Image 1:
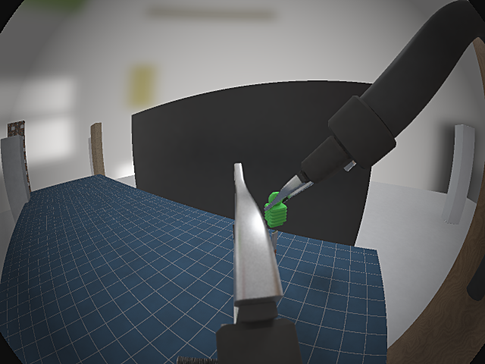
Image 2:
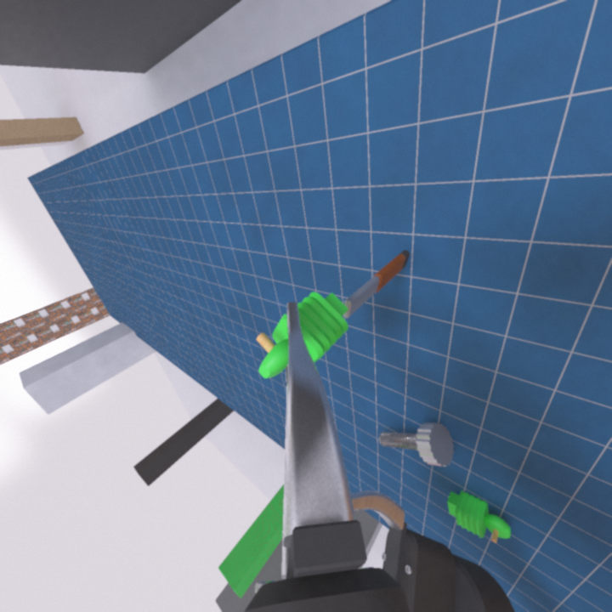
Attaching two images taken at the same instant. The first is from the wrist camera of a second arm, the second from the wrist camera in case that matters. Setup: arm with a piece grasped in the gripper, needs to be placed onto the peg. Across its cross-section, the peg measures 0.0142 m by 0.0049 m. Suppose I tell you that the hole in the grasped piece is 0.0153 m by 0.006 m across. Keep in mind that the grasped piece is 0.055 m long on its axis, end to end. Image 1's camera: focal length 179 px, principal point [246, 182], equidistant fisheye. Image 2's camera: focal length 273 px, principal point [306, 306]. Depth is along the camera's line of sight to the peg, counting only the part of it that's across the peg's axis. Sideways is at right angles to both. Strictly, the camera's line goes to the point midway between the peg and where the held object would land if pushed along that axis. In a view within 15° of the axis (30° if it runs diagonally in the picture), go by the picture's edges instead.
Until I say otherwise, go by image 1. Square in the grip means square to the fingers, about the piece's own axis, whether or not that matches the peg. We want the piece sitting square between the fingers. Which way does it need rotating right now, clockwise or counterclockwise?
It needs rotating counterclockwise, by 24.8°.
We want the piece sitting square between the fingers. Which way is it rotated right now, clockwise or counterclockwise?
Right now it's rotated clockwise, by 24.8°.
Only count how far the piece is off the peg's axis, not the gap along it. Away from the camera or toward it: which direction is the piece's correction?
Toward the camera.
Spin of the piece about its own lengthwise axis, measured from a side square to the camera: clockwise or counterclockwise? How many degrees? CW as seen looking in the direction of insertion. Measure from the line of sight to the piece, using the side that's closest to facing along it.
Hard to tell from this view: probably between 24.0° counterclockwise and 58.0° counterclockwise. I'd look again from closer, or from another side.
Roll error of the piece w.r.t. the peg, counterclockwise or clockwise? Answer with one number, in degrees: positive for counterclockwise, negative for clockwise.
-24.8
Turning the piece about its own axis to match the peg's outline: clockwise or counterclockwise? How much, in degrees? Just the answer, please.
counterclockwise, 24.8°
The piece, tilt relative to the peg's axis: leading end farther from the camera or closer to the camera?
farther
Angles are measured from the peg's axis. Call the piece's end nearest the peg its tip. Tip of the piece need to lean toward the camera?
Yes
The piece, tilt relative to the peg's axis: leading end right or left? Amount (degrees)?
right, 2.5°
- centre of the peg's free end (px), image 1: [274, 231]
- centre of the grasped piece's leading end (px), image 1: [275, 224]
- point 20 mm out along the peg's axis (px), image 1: [275, 220]
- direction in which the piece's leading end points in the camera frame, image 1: [0.04, 0.95, 0.30]
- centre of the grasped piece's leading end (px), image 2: [332, 309]
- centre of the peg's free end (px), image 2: [345, 310]
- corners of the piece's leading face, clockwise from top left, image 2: [332, 292], [349, 309], [332, 325], [317, 310]
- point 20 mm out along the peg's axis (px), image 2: [326, 327]
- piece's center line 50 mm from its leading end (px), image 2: [272, 364]
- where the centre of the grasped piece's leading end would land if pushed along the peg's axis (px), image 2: [341, 302]
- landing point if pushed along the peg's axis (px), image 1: [274, 229]
